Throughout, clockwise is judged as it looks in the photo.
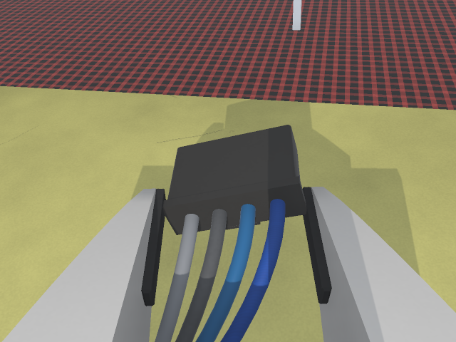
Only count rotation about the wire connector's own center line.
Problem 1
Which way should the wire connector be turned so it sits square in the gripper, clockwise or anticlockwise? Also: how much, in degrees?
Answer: clockwise, 17°

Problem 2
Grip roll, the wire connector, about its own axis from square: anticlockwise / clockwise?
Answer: anticlockwise
